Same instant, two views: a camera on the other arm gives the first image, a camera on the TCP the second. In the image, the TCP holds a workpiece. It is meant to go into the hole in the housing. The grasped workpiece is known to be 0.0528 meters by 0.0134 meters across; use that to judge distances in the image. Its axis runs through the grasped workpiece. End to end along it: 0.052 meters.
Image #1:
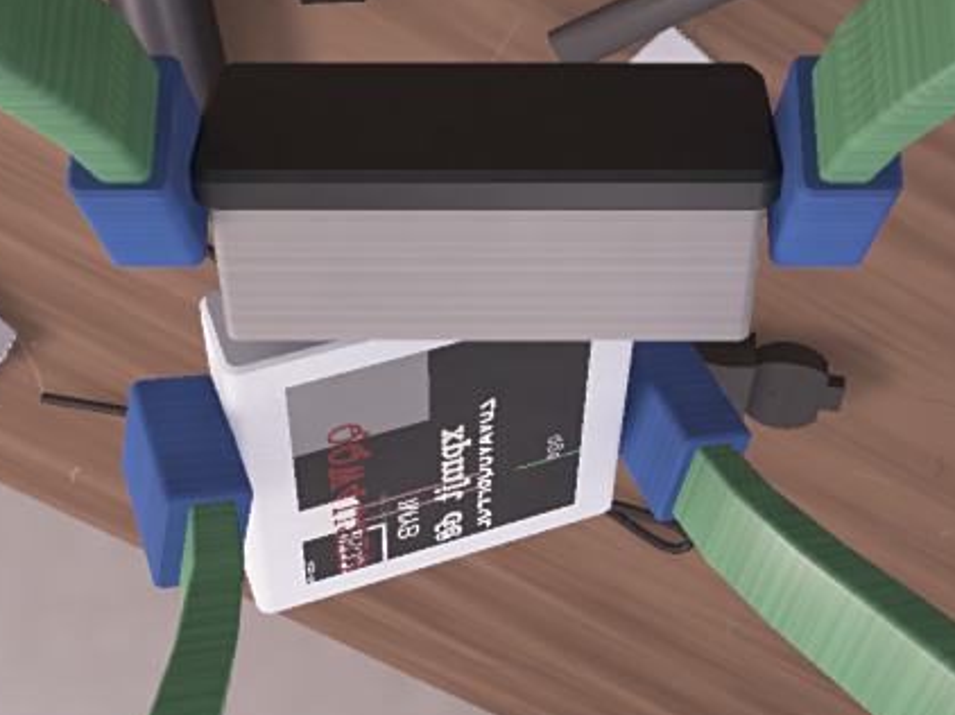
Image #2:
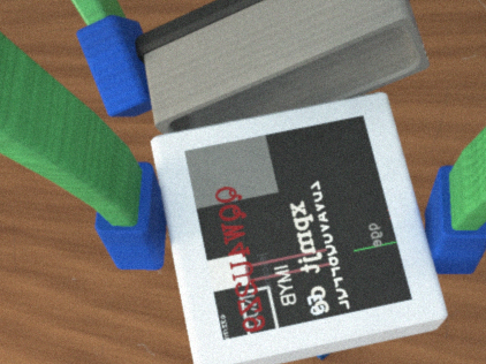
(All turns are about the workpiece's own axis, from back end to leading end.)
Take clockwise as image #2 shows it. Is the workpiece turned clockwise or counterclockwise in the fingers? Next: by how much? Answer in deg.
clockwise, 2 degrees
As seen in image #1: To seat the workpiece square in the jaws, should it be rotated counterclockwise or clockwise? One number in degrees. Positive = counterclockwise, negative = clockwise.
-2
